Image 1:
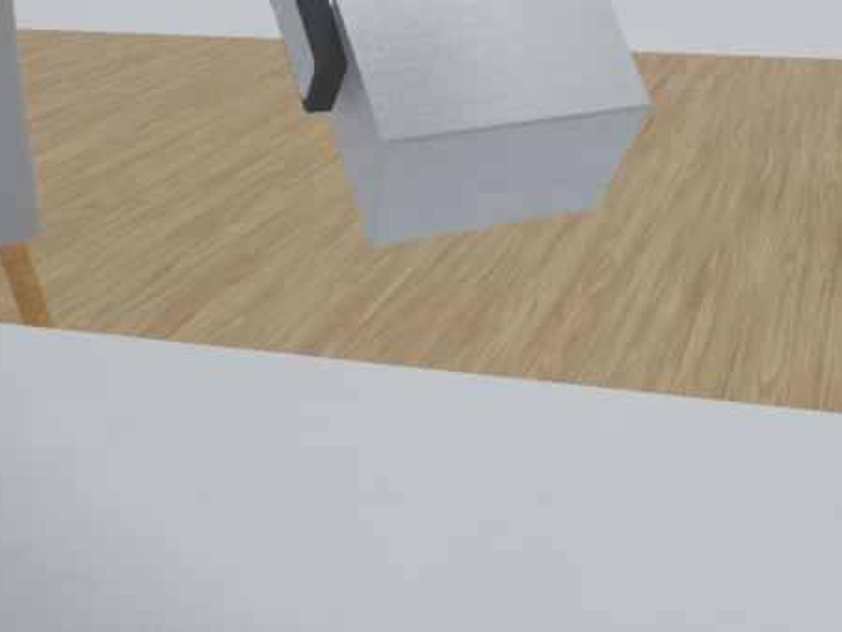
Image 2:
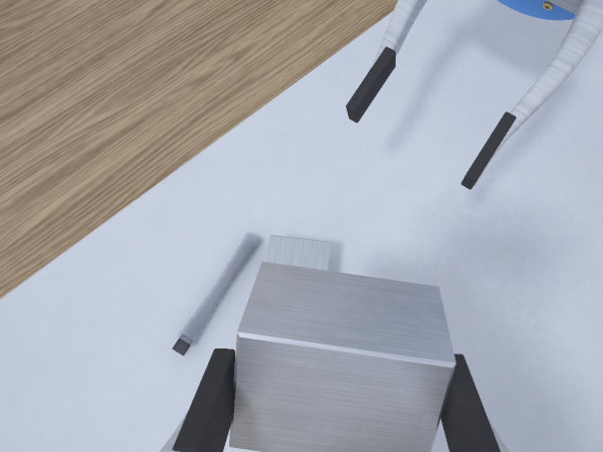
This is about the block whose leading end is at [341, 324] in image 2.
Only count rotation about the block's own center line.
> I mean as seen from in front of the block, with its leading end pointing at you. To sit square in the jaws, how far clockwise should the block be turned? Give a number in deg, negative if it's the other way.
6.9
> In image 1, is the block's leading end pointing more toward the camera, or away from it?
Toward
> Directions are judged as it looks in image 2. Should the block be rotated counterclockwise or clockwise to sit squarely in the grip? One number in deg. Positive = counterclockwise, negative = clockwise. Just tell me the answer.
6.9
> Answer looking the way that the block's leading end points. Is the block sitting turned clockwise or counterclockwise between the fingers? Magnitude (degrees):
6.9° clockwise
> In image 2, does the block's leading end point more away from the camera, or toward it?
Away
